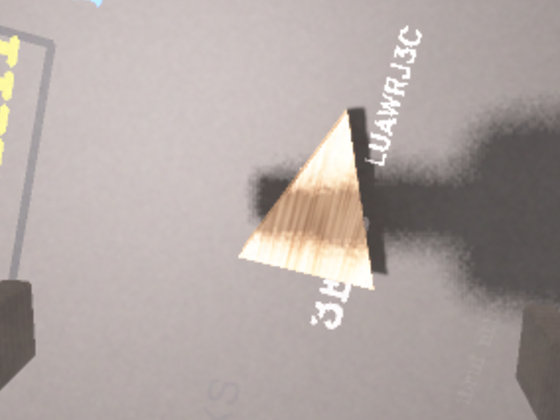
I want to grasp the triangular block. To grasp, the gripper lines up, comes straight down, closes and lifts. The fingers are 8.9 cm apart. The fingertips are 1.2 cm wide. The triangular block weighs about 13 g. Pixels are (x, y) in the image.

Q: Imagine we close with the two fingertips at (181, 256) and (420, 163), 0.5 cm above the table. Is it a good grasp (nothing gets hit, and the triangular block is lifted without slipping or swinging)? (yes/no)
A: yes
